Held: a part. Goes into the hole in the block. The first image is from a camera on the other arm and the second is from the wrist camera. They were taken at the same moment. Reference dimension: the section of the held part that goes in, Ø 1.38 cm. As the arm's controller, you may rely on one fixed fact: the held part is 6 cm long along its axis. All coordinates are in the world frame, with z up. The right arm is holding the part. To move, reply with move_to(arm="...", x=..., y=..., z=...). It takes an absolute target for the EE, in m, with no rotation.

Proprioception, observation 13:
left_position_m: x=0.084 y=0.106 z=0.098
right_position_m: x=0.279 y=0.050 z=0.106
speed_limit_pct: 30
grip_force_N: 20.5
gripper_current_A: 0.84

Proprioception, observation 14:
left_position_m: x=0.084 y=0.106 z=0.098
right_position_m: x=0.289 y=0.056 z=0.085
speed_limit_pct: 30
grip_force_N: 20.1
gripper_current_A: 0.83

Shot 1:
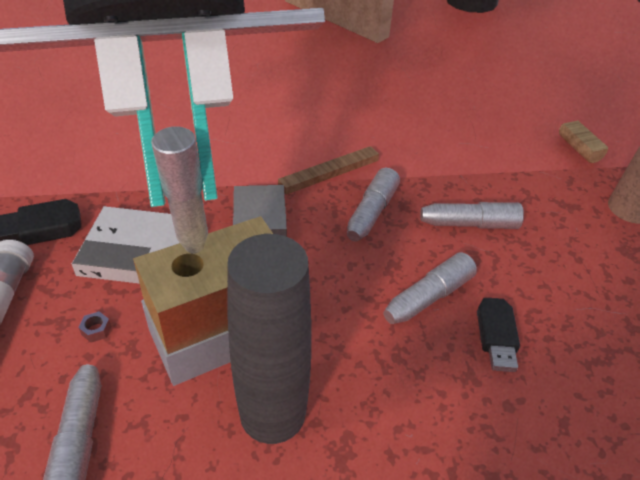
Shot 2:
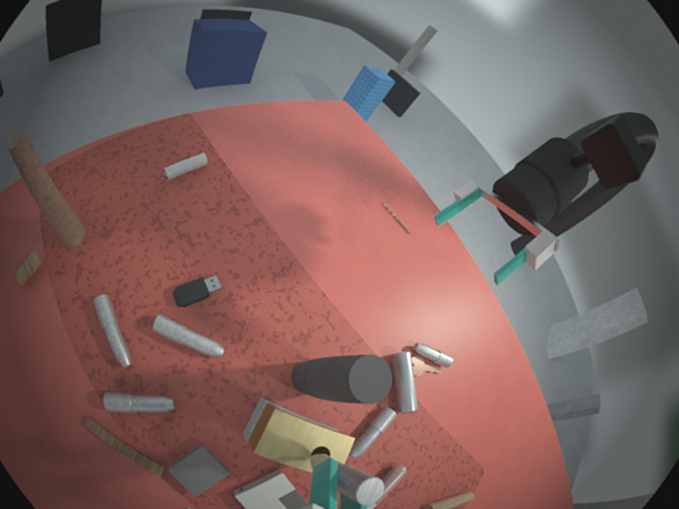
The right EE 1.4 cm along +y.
move_to(arm="right", x=0.289, y=0.070, z=0.085)
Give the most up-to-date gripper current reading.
0.83 A
